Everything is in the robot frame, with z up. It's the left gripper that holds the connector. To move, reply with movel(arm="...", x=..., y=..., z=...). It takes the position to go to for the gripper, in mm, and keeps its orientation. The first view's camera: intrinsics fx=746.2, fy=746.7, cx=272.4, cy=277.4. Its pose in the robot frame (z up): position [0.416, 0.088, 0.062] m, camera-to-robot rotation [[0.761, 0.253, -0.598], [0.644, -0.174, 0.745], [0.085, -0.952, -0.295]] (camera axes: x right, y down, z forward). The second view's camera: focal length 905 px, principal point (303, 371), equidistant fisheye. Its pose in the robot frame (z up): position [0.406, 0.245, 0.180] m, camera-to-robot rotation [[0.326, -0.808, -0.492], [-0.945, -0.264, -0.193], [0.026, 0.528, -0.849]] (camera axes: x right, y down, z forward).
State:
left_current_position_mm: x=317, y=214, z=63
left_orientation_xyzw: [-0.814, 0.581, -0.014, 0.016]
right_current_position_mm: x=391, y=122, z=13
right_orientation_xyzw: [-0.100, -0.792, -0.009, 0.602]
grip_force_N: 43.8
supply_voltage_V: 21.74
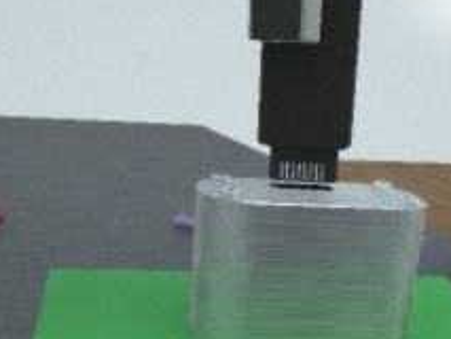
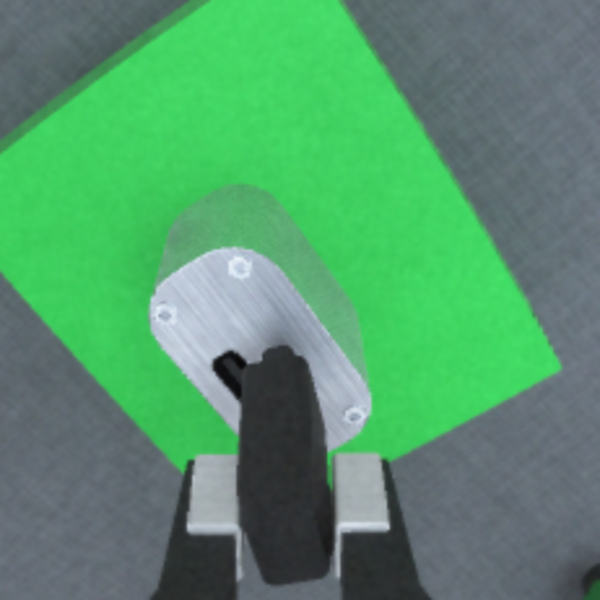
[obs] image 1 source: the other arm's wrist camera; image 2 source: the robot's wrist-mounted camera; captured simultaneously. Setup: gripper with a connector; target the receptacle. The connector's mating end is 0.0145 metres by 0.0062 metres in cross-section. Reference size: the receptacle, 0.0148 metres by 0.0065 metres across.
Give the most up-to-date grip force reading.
43.8 N
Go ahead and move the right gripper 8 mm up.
movel(arm="right", x=391, y=122, z=21)
